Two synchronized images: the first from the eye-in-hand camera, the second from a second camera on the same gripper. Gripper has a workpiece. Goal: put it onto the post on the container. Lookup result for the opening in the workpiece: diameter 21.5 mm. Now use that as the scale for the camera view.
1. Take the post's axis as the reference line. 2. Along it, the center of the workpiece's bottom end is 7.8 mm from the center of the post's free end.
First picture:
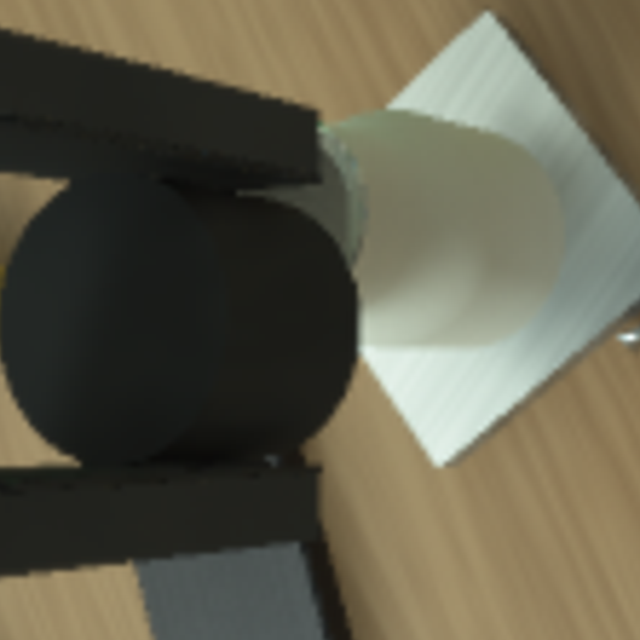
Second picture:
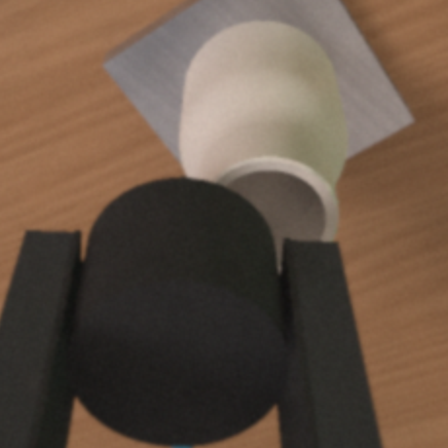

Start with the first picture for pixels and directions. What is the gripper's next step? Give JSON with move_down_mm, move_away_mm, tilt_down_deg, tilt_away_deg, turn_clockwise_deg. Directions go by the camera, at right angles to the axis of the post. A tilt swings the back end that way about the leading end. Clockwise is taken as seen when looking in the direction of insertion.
{"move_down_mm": -11.3, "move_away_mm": 2.6, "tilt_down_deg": 2, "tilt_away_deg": 0, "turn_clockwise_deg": 0}
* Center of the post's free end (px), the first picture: [279, 214]
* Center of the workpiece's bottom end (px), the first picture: [249, 329]
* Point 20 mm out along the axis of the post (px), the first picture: [159, 200]
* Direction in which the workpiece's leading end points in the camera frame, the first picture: [0.53, 0.01, 0.85]
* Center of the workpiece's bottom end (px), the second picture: [181, 257]
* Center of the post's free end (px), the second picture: [267, 220]
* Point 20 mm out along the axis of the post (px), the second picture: [272, 312]
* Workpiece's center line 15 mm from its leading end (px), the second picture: [179, 331]
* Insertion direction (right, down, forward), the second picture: [0.03, -0.56, 0.83]
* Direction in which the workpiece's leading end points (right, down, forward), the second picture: [0.00, -0.56, 0.83]
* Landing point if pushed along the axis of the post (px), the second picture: [183, 225]
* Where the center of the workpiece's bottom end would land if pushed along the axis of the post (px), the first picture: [293, 330]
